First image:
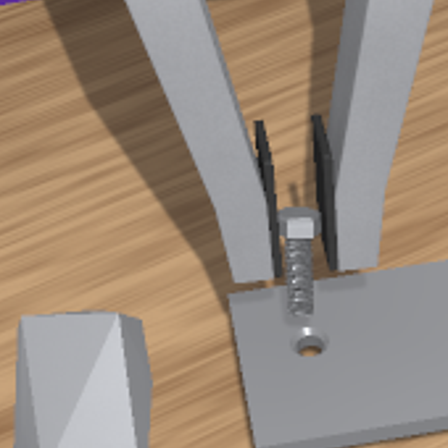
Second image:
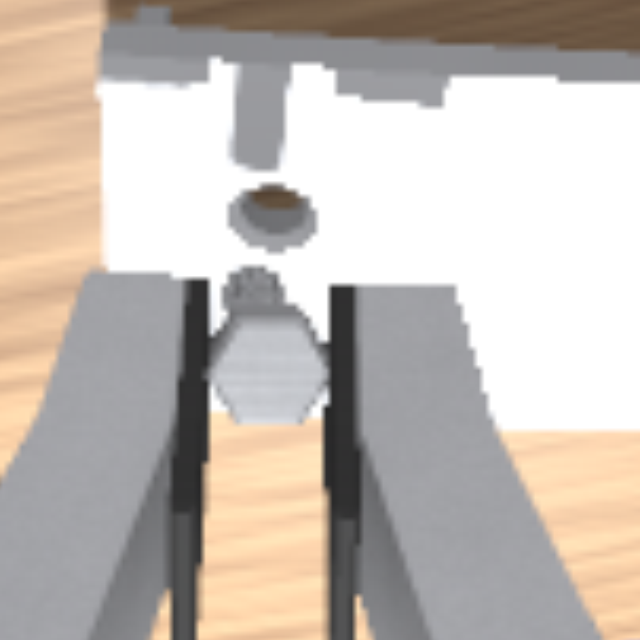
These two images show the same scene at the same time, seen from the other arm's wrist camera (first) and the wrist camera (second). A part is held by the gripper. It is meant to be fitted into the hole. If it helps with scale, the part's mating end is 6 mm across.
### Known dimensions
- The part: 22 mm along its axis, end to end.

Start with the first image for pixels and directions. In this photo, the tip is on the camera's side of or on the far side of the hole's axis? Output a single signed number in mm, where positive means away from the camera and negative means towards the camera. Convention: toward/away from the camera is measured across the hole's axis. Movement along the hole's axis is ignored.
-0.4

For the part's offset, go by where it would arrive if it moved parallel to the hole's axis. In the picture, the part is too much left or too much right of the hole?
Too much left

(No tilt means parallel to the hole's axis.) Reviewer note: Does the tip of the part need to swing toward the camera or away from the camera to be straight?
The tip needs to swing 27° away from the camera.

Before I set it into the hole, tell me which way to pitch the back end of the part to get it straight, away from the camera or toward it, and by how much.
Toward the camera by 27°
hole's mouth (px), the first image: [309, 342]
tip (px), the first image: [300, 313]
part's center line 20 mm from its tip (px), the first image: [297, 223]
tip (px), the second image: [254, 293]
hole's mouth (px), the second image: [273, 218]
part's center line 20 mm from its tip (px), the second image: [268, 364]
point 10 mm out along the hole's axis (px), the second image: [266, 291]
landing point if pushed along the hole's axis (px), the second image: [262, 220]
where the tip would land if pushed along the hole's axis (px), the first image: [304, 343]

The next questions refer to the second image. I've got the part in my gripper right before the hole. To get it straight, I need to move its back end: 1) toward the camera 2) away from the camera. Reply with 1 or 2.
2

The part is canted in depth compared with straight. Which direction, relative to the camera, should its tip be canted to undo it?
Toward the camera
